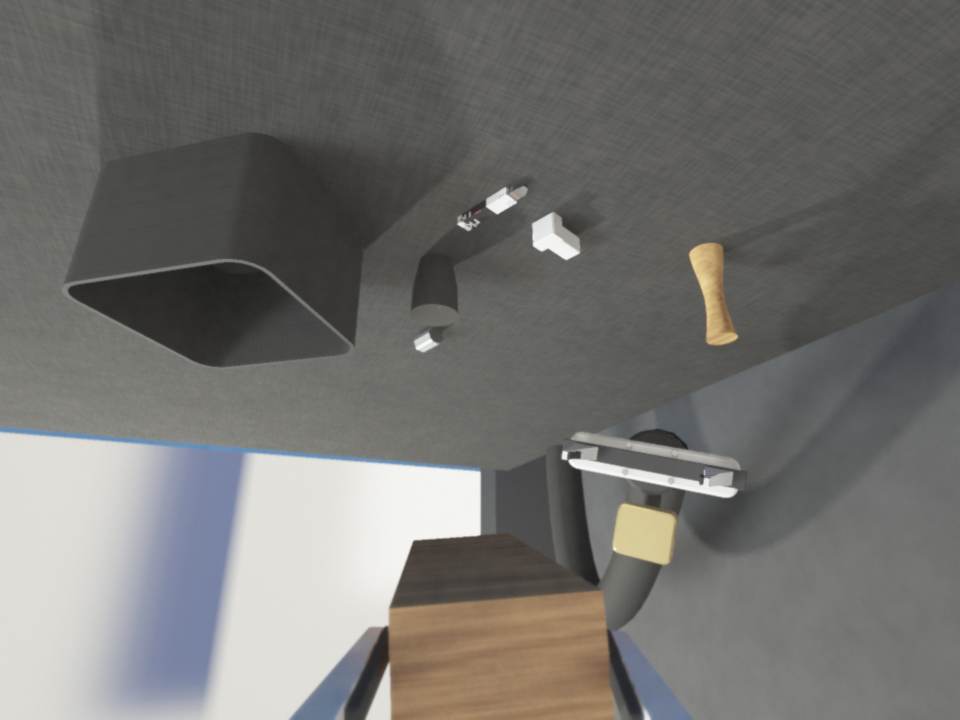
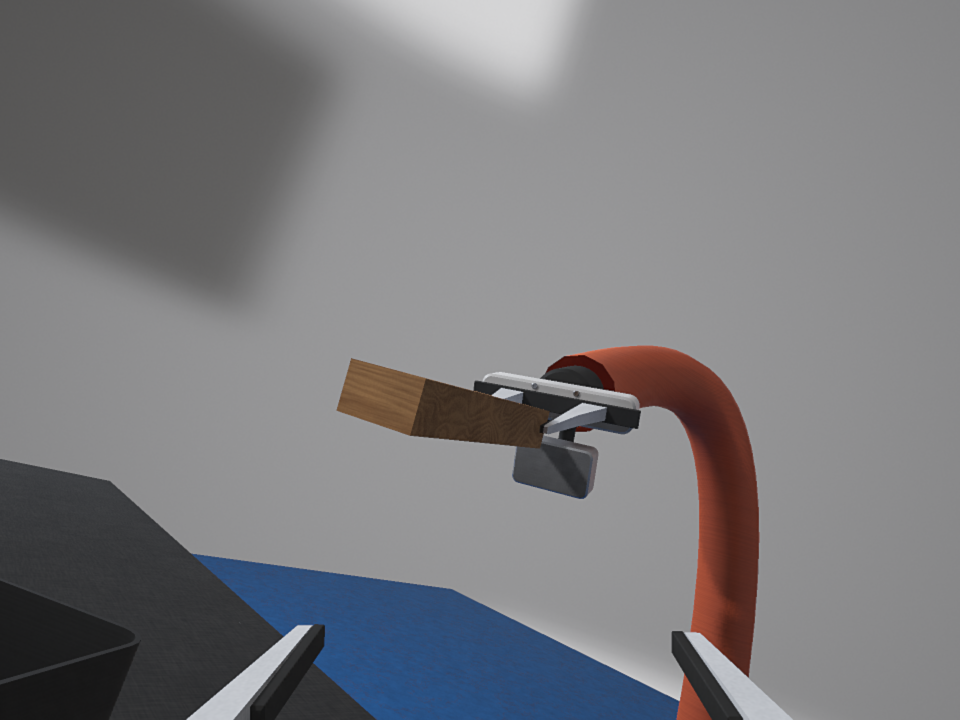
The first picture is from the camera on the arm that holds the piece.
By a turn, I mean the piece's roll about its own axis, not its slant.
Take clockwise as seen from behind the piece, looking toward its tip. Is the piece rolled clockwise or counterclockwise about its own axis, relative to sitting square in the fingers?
counterclockwise

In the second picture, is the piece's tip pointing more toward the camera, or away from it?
toward

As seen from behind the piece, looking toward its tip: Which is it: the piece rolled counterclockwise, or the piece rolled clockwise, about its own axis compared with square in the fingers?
counterclockwise
